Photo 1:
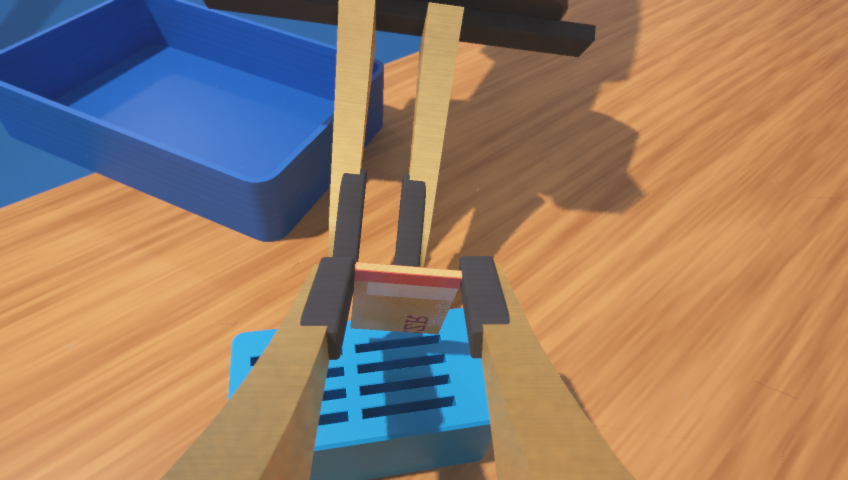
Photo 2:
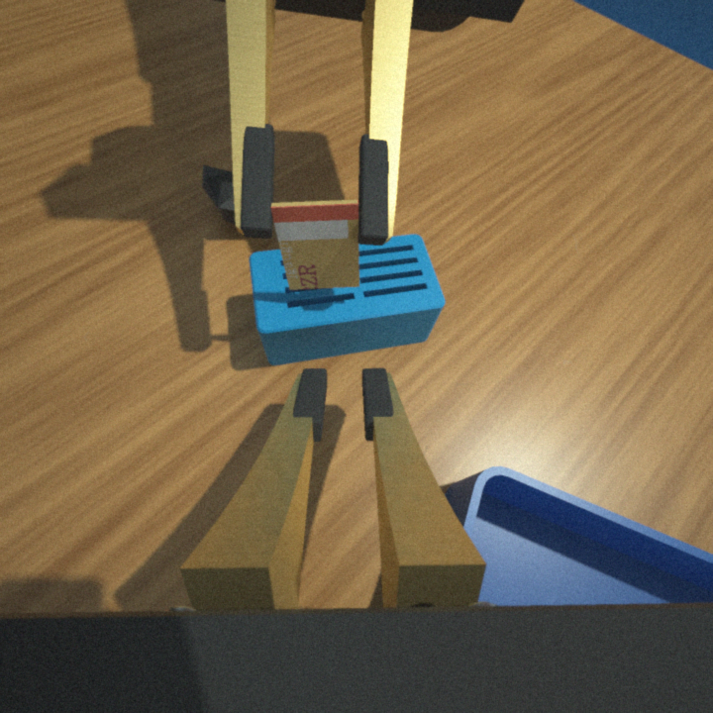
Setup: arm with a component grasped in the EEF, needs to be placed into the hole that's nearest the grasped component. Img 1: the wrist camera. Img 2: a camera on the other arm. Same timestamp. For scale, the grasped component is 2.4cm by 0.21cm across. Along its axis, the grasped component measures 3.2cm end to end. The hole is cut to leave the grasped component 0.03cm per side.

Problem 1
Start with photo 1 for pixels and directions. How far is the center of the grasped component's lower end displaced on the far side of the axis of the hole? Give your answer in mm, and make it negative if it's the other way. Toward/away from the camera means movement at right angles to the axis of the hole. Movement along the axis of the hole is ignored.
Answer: -0.2
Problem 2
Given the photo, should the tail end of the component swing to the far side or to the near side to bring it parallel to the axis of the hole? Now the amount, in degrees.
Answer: 9° to the far side
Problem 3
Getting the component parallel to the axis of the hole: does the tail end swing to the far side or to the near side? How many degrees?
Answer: 9° to the far side
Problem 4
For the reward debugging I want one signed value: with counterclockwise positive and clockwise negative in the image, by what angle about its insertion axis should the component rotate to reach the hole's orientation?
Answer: 10°
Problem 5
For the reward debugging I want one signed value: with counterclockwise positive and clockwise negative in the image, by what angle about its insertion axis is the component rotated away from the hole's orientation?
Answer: -10°
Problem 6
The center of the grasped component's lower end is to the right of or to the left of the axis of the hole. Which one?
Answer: left
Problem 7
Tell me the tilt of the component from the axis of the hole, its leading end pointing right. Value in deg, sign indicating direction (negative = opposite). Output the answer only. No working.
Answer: -5
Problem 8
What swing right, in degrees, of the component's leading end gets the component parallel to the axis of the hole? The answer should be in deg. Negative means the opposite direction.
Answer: 5
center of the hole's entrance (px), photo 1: (398, 343)
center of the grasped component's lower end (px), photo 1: (394, 328)
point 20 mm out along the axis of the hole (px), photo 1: (401, 302)
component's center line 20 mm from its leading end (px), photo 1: (403, 294)
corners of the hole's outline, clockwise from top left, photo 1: (355, 344), (440, 334), (442, 342), (356, 352)
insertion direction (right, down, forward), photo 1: [-0.07, 0.67, 0.74]
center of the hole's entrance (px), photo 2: (320, 299)
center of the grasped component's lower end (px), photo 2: (324, 286)
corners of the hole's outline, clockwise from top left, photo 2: (286, 301), (353, 292), (354, 298), (287, 307)
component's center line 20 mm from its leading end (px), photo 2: (318, 239)
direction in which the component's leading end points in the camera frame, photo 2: [0.02, 0.56, 0.83]
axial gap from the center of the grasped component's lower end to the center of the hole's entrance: 8.0 mm
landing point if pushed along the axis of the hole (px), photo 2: (324, 299)
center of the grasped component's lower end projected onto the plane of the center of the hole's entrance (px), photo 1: (393, 343)
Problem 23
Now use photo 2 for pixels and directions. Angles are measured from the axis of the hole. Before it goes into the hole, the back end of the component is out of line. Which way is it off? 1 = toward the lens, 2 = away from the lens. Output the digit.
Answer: 2
